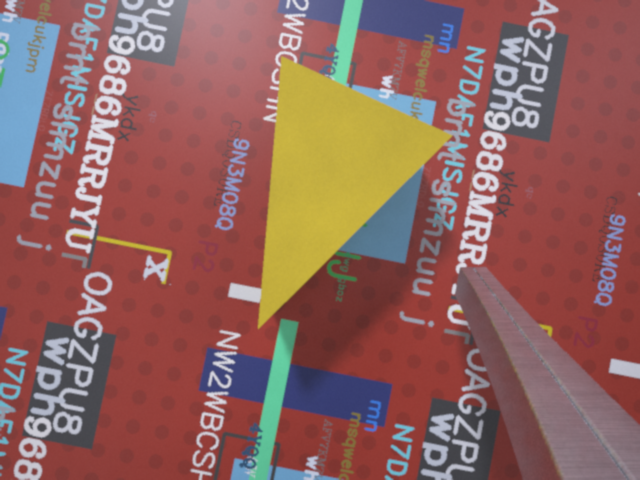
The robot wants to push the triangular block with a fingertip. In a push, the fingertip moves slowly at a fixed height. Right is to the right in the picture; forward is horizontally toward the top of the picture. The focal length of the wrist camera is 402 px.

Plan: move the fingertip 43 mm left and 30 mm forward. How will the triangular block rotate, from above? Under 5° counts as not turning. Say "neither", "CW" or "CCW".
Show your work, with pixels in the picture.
The push goes from (468, 279) to (343, 191).
In the picture, it goes mostly left.
The center of mass is at (328, 183).
The push's line passes through the center of mass.
Pushing left, through the center of mass, slides it with almost no turn.
Answer: neither
